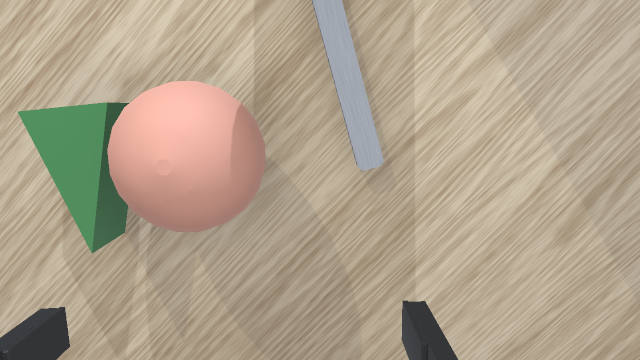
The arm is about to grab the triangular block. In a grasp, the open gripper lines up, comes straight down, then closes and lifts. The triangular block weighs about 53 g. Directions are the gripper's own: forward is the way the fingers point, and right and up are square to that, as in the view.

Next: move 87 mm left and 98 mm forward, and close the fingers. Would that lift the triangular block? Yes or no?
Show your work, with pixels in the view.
Open fingertips: (16, 238) and (210, 235)
Their height above the table: 16 mm
Way in: clear.
The fingers overlap it by 21 mm from their tips.
Width at the pads: 4 mm
Once gripped, the pads press on it about 15° from head-on.
Weight: about 53 g
Center of mass: (92, 153), 45 mm horizontally from the middle of where it's gripped
The pads can hold that.
Answer: Yes

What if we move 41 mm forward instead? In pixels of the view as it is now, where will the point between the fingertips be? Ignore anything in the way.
(254, 273)
